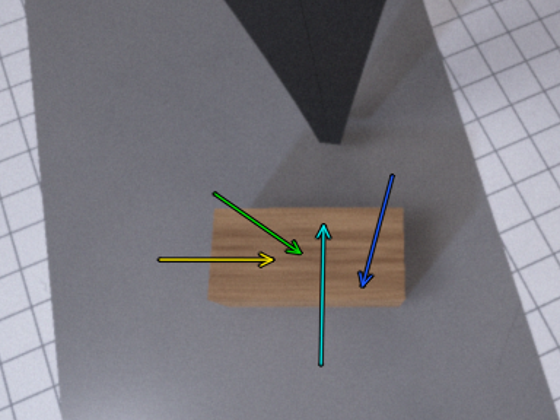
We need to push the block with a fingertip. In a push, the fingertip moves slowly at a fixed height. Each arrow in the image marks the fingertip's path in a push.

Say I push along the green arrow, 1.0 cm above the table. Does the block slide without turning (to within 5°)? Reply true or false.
false
